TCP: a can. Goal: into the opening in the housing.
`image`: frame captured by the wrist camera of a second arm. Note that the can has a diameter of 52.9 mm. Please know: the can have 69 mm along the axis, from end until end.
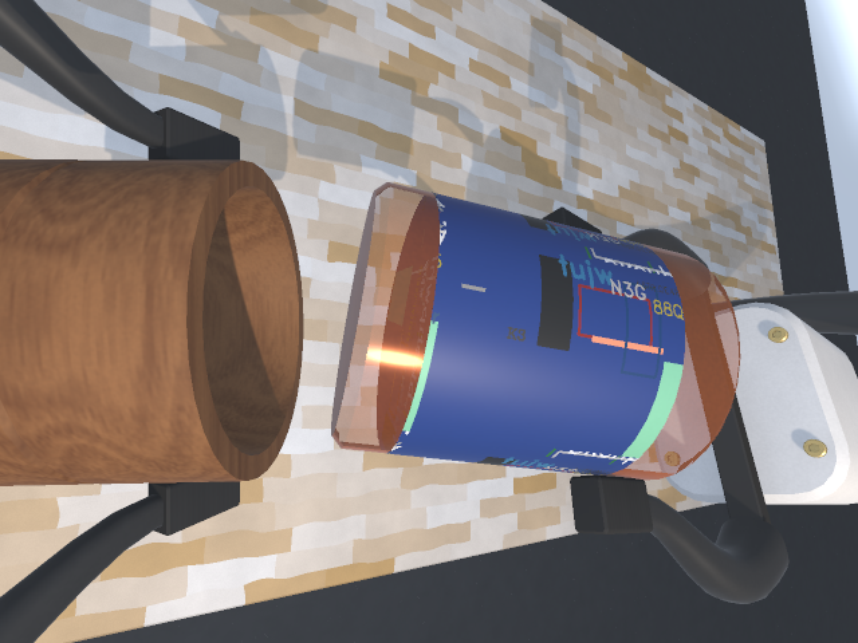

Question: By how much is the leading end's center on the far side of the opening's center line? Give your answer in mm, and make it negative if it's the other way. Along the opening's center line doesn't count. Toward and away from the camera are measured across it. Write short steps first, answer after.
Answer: Leading end at (351, 312), opening at (265, 320)
Gap along the axis ≈ 19.8 mm
Pushed straight in, it lands at (252, 313)
Its miss has a component of 12.3 px toward the camera
Scale that way ≈ 1.7 px/mm
Offset = 12.3 / 1.7 = 7.2 mm
=> -7.2
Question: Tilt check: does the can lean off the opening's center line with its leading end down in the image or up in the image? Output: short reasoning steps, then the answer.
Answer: Leading end at (351, 312)
50 mm back along its center line: (571, 350)
If it were straight, that would be at (595, 310)
The difference has a component of 41.4 px down in the image
At about 4.6 px/mm, that's 41.4 / 4.6 = 9.0 mm
Its tail end leans asin(9.0 / 50) = 10° that way, so its leading end points up in the image
=> Up
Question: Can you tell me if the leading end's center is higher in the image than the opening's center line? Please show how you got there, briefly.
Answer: Leading end at (351, 312), opening at (265, 320)
Gap along the axis ≈ 19.8 mm
Pushed straight in, it lands at (252, 313)
Its miss has a component of 7.7 px up in the image
Scale that way ≈ 4.77 px/mm
Offset = 7.7 / 4.77 = 1.6 mm
=> Yes
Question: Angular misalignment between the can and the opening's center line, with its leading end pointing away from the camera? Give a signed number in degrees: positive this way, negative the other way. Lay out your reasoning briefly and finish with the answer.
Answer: If it were straight, the can would be seen about 82° from end-on
It's seen about 93° from end-on
Its tail end leans 93 - 82 = 11° away from the camera, so its leading end points toward the camera
=> -11
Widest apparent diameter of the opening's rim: 268 px
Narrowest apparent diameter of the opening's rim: 96 px
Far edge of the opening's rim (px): (299, 319)
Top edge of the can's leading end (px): (372, 194)
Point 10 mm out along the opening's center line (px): (311, 320)
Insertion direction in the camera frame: [-1.00, 0.01, -0.03]
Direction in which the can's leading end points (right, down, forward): [-0.96, -0.17, -0.22]
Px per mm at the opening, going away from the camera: 1.6
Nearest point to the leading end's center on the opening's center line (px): (356, 320)
